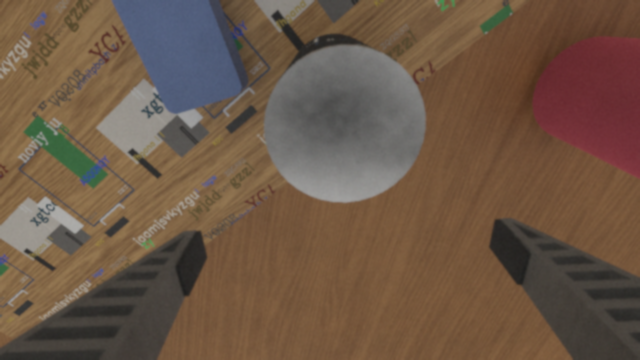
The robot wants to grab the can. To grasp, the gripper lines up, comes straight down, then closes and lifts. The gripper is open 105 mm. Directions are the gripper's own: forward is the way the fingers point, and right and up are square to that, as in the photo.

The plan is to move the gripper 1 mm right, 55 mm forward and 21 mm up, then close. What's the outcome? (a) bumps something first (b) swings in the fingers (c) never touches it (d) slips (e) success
e

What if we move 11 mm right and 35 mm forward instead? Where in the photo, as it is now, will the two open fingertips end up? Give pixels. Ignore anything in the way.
[251, 197] and [479, 188]

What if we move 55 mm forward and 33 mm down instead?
[246, 232] and [434, 225]

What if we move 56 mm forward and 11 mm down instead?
[241, 197] and [438, 188]
